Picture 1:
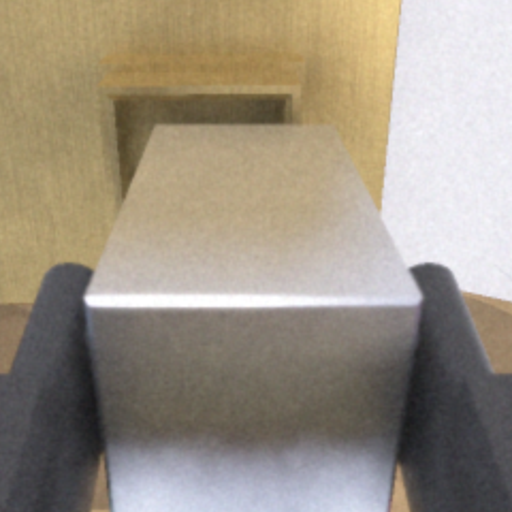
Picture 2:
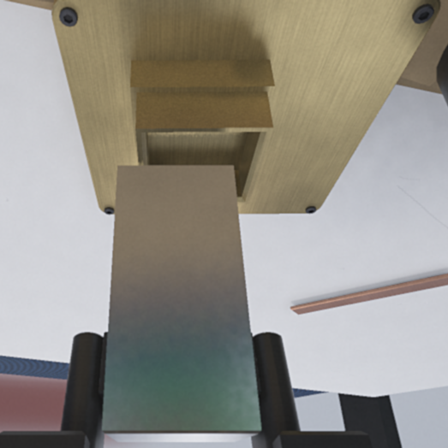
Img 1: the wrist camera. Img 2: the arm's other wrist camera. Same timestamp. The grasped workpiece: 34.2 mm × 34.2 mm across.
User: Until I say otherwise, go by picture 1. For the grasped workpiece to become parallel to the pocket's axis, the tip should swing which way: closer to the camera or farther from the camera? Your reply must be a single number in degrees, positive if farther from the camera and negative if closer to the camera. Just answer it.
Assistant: 0
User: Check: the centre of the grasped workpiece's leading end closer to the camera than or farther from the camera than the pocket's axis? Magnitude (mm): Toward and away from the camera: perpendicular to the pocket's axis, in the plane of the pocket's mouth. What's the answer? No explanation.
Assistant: Farther, 1 mm
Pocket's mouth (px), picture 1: (201, 185)
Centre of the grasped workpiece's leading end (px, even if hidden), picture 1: (243, 209)
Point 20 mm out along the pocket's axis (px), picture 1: (197, 218)
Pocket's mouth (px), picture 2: (199, 171)
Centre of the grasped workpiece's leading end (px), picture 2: (173, 196)
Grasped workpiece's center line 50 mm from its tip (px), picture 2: (176, 347)
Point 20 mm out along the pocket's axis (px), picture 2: (201, 220)
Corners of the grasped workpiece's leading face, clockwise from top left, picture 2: (119, 165), (230, 165), (217, 222), (127, 222)
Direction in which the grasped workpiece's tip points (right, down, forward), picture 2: [0.00, -0.88, 0.47]
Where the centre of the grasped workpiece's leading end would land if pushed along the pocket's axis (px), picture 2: (173, 169)
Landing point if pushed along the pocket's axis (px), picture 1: (243, 190)
